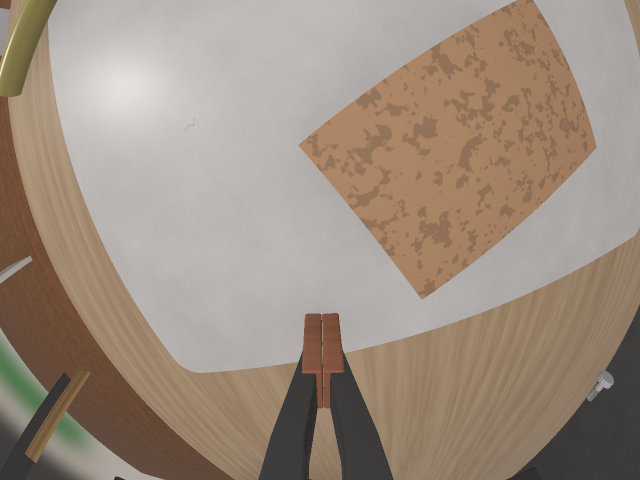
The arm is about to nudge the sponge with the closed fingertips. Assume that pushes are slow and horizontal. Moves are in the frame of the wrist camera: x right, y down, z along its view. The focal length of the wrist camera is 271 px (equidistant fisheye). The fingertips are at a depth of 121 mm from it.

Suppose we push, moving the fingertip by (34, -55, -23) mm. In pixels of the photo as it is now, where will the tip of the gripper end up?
(413, 210)

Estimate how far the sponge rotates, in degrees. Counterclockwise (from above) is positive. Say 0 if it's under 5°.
0
